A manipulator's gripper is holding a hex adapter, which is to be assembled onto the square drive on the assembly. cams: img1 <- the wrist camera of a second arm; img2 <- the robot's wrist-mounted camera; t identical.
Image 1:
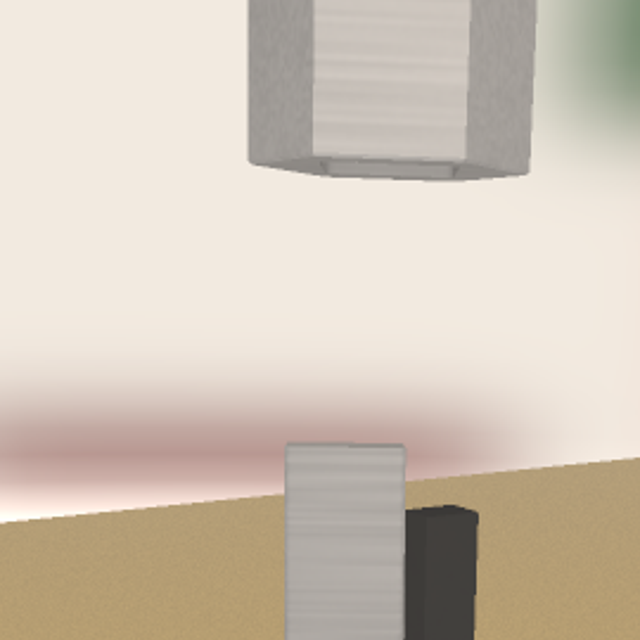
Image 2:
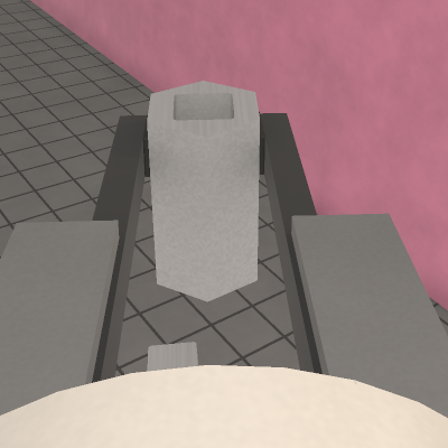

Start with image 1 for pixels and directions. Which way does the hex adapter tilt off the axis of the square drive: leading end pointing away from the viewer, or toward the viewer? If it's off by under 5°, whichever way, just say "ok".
ok
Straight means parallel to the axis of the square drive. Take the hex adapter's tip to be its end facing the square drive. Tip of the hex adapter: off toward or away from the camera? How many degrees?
Away, 3°
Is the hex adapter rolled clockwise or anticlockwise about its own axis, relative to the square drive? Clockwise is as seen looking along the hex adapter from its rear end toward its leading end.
Clockwise
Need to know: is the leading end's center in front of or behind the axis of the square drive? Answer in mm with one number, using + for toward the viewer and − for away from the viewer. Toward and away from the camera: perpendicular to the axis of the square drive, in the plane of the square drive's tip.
10.7
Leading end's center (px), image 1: (389, 170)
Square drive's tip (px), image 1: (345, 444)
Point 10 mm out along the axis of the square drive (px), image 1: (346, 349)
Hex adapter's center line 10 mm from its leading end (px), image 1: (391, 60)
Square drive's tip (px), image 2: (172, 361)
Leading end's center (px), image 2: (206, 264)
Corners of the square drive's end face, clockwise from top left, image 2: (148, 346), (196, 341), (197, 378), (146, 383)
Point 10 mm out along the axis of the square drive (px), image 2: (168, 332)
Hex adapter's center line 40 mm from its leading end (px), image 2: (203, 120)
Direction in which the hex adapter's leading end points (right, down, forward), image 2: [-0.01, 0.89, 0.45]
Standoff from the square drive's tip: 27.0 mm
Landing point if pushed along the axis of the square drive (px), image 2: (213, 346)
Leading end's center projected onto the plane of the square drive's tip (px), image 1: (386, 449)
